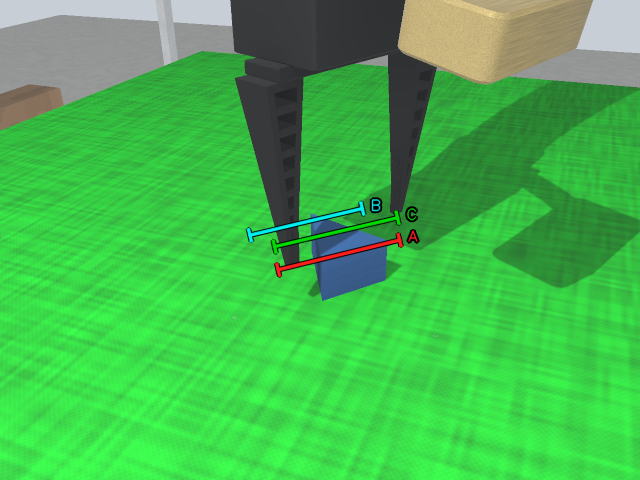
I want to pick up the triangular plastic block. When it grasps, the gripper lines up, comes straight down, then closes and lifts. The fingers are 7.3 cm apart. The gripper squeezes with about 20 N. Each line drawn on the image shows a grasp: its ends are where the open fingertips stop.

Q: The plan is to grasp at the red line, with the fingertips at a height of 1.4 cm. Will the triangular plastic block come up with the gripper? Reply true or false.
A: true

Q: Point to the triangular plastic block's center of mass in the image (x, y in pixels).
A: (339, 256)
